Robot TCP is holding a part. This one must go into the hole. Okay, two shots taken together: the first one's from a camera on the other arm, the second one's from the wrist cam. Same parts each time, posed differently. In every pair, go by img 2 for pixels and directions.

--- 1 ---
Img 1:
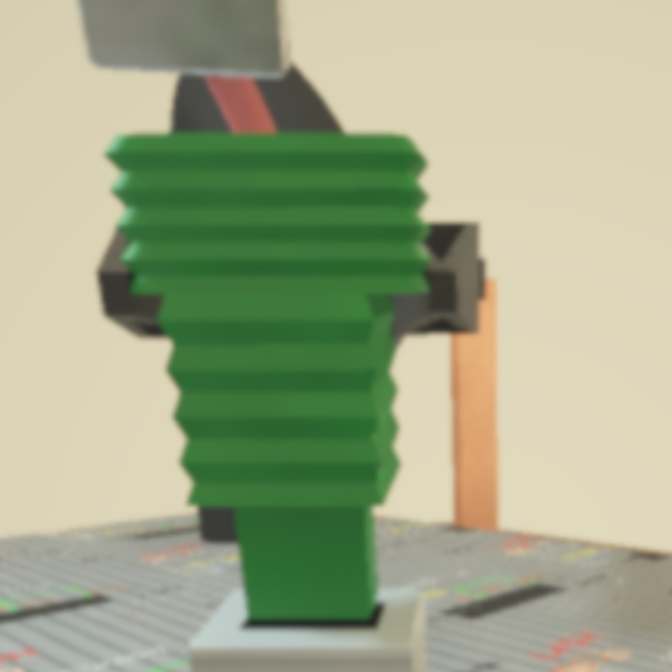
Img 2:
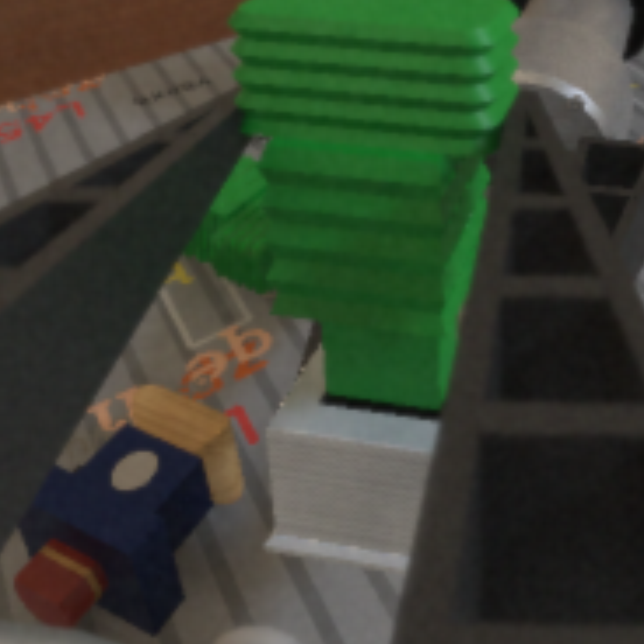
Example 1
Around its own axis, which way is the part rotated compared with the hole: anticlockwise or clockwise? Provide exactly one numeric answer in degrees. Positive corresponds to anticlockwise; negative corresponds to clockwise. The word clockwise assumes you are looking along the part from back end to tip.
0
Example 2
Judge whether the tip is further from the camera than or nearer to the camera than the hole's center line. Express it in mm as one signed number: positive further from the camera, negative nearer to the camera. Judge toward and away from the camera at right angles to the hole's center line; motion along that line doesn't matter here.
0.0
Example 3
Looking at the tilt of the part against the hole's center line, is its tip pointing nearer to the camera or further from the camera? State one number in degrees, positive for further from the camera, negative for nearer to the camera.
0
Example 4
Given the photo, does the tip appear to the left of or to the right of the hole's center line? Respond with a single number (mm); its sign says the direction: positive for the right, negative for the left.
-0.1

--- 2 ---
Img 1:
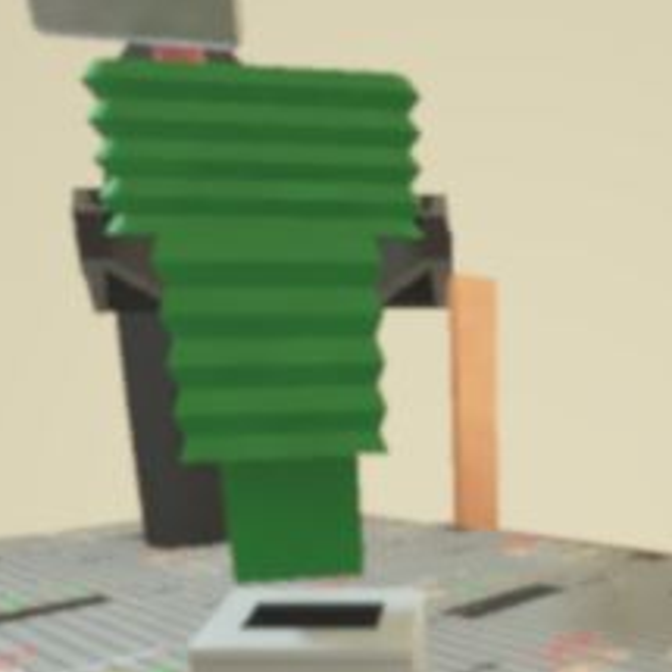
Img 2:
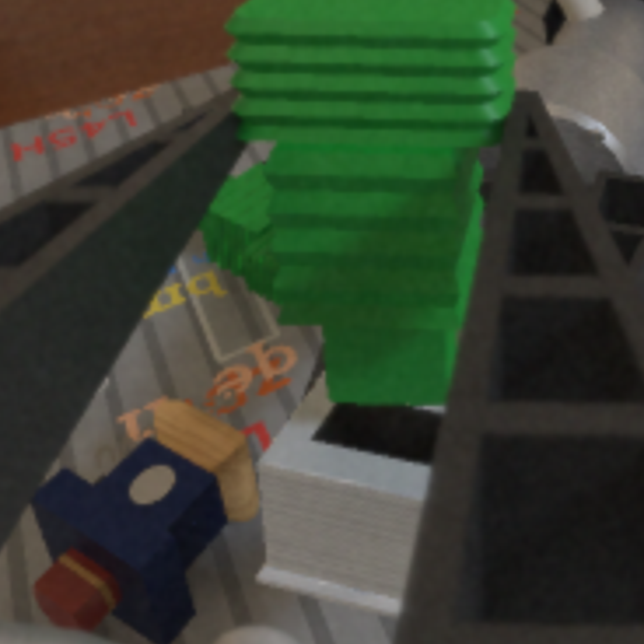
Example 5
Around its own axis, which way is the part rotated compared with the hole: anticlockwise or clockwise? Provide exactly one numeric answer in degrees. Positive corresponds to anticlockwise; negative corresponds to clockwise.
+12
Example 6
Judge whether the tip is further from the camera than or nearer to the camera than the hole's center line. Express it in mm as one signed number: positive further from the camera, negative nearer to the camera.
+0.1
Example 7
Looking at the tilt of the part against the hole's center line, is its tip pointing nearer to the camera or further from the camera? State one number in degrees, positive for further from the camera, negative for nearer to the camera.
-1
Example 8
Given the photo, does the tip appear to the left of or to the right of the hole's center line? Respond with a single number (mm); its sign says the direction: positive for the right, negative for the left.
+1.8

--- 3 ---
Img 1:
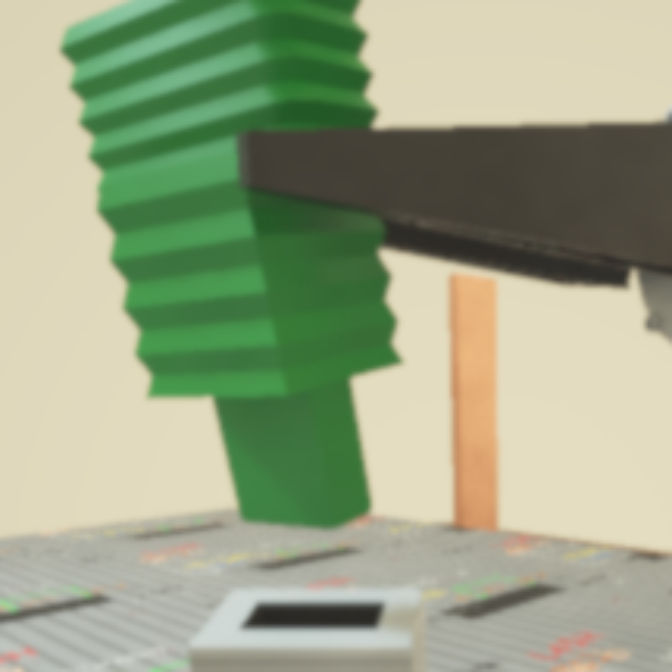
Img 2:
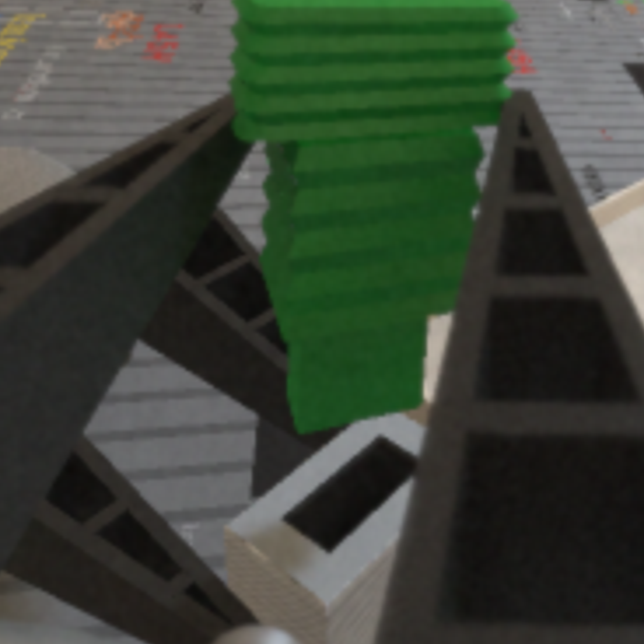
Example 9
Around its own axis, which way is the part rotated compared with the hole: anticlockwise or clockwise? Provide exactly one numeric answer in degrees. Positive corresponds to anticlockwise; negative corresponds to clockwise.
-30
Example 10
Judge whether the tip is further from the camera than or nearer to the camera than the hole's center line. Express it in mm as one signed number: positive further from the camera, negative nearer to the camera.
-0.1
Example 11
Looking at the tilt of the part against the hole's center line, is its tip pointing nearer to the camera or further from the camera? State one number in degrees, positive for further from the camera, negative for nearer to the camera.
-5
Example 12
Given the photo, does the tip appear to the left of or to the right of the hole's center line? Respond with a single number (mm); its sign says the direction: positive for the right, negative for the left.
0.0
